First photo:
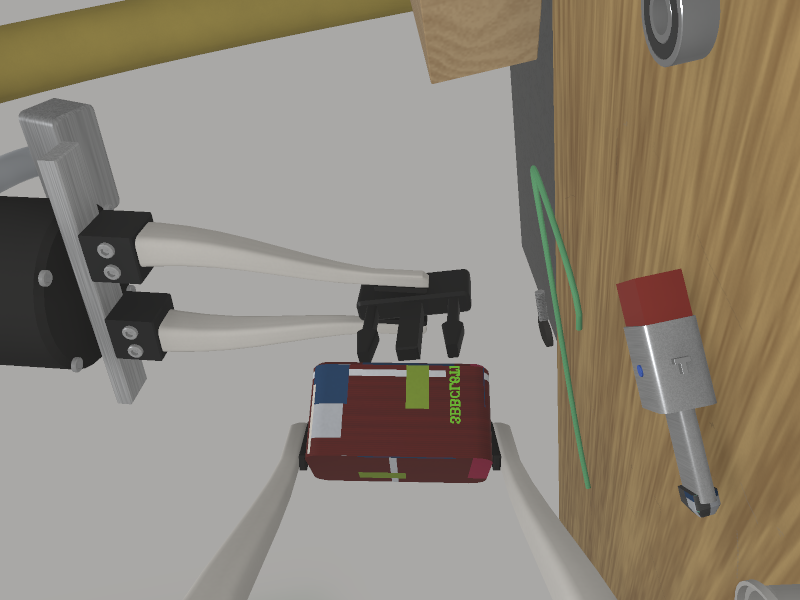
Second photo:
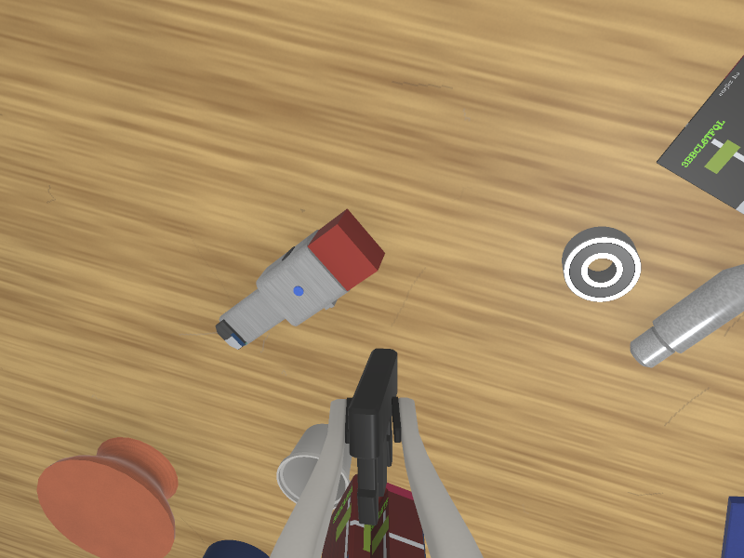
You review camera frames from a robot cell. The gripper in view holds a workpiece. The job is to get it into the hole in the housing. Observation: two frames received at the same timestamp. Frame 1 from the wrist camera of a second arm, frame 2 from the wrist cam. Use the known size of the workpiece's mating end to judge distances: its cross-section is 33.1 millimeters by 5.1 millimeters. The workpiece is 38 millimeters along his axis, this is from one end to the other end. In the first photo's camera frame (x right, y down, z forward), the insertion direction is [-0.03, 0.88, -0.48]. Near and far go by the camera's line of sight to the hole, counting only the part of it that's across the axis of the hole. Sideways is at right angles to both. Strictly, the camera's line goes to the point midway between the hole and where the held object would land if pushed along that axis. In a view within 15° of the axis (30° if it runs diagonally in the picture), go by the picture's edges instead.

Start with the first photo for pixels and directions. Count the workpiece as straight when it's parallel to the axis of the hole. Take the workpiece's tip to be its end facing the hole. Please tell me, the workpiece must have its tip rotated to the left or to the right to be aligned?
To the right.
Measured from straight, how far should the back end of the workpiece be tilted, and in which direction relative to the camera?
26°, toward the camera
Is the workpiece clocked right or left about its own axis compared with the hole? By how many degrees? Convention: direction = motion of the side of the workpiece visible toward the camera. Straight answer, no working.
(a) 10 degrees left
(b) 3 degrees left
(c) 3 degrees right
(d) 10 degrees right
a
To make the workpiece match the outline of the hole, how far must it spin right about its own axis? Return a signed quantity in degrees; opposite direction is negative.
+10
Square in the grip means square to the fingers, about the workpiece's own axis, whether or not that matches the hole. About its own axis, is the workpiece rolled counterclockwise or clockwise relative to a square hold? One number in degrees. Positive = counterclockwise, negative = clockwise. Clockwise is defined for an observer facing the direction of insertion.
-11
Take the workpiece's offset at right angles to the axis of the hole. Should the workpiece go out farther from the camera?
No
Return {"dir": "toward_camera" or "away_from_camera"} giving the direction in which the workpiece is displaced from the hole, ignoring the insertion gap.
{"dir": "away_from_camera"}
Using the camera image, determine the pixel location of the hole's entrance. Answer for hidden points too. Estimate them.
(408, 384)
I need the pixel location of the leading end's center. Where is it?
(407, 354)
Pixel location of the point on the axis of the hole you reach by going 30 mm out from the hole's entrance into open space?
(410, 289)
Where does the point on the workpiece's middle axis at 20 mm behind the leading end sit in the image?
(412, 314)
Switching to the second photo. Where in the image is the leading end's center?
(376, 489)
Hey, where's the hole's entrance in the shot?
(379, 523)
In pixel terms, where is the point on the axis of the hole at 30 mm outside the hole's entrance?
(423, 451)
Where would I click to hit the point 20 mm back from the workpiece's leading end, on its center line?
(375, 432)
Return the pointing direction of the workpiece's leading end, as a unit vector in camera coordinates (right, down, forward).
[0.02, 0.94, 0.33]
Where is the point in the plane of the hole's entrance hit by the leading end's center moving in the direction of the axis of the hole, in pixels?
(360, 517)
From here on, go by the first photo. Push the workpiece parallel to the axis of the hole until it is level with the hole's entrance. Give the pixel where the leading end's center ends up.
(406, 392)
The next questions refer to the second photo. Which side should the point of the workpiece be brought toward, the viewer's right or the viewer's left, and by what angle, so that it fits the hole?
The viewer's left, 25°
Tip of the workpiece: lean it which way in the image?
Left
